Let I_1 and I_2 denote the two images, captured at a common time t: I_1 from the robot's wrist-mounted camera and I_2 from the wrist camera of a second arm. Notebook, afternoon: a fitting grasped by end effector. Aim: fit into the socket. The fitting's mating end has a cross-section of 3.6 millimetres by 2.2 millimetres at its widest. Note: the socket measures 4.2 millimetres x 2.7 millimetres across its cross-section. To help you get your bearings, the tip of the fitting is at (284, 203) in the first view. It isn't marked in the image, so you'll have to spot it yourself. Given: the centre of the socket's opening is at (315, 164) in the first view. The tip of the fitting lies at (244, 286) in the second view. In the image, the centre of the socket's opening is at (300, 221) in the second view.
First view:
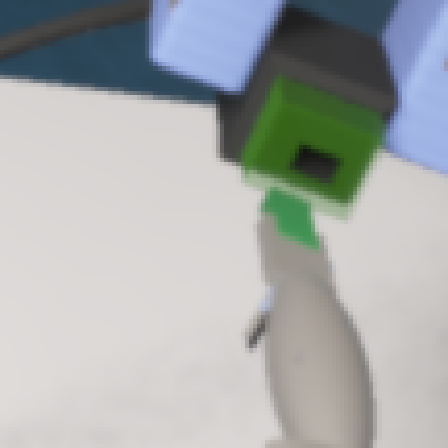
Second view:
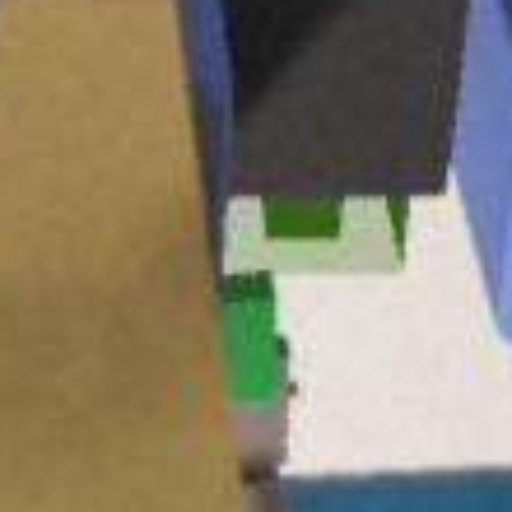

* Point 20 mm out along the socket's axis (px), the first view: (334, 274)
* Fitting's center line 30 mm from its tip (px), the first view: (324, 404)
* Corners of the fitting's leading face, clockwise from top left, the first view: (271, 184), (309, 201), (296, 222), (258, 205)
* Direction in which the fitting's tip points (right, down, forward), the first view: [-0.01, -0.41, 0.91]
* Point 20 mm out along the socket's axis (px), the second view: (280, 468)
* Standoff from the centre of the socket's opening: 7 mm
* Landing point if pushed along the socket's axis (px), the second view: (249, 200)
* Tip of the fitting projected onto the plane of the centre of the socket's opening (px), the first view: (279, 169)

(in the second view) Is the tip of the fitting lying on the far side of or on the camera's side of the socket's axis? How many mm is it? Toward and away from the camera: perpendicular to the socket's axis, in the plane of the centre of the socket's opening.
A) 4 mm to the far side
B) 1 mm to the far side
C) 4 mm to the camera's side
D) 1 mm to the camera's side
B

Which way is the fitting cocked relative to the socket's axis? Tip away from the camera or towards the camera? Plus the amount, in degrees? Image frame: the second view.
Towards, 0.6 deg

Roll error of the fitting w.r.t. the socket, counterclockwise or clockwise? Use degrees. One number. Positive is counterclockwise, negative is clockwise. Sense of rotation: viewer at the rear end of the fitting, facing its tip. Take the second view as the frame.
-4.3

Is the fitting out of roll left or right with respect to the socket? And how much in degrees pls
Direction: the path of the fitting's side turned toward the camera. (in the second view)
Right, 4.3 deg

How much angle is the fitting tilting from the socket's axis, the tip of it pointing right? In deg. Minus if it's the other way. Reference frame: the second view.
-2.1

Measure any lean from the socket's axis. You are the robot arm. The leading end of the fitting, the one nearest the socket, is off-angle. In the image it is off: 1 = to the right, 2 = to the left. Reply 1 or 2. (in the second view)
2
